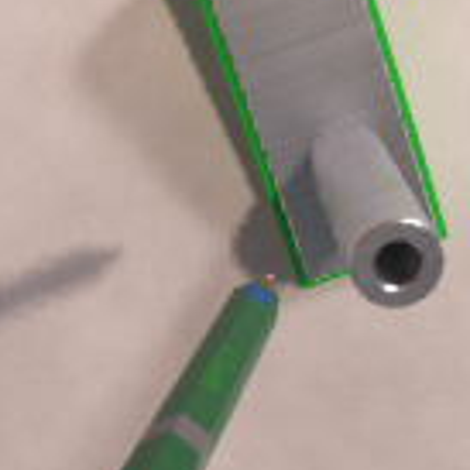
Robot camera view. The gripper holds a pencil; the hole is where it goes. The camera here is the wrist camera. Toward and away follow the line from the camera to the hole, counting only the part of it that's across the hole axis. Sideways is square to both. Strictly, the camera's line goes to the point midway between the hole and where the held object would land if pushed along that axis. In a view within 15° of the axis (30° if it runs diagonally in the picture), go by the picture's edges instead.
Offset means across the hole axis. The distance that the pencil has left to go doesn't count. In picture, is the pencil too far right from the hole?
No
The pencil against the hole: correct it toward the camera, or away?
away
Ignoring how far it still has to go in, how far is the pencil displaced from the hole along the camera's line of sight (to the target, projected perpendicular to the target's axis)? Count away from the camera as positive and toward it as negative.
-15 mm
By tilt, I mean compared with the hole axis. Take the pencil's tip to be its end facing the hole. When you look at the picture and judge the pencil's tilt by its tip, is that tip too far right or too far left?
The tip is too far right.
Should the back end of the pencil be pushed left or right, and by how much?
Right, 11.0°
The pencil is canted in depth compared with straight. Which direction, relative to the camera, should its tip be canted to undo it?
Toward the camera
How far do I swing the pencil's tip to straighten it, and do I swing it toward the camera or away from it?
12.7°, toward the camera
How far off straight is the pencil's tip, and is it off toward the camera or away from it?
12.7°, away from the camera
